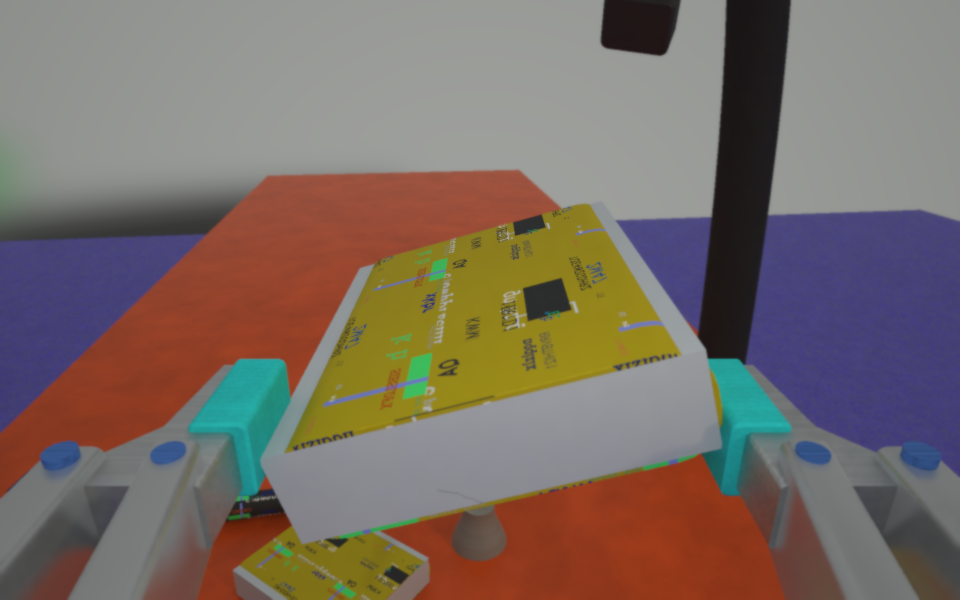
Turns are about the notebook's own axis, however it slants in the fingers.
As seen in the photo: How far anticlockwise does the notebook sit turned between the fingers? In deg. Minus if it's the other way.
+16

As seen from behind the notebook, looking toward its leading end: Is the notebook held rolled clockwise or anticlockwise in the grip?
anticlockwise

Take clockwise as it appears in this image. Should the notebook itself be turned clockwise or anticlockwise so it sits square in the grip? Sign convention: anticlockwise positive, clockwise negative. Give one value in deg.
-16

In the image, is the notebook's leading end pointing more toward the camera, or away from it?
away

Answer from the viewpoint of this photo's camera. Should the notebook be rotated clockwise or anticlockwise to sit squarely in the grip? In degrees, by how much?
16 deg clockwise
